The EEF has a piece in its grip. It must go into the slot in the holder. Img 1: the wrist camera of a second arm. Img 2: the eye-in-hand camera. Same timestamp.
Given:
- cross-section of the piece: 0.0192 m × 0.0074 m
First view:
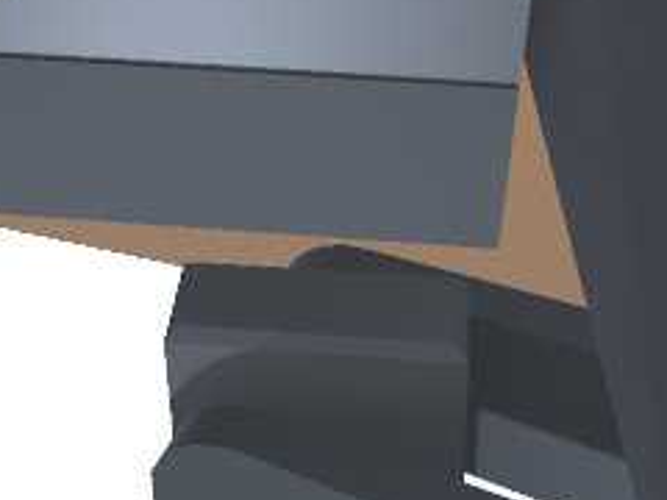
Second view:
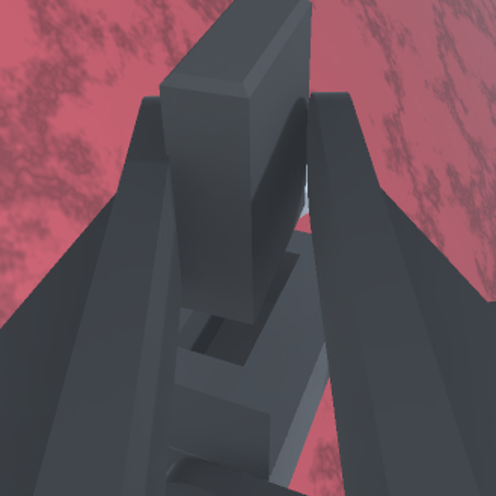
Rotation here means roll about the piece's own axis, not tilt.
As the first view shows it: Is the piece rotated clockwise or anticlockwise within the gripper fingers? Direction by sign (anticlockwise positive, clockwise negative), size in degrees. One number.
+19

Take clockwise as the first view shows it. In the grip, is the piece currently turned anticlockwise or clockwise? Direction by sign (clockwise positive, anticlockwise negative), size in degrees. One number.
-19

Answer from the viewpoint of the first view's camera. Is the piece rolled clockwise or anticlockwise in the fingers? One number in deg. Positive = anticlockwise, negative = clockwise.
+19

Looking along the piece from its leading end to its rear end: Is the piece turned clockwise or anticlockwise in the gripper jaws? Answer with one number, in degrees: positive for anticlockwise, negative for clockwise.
+19
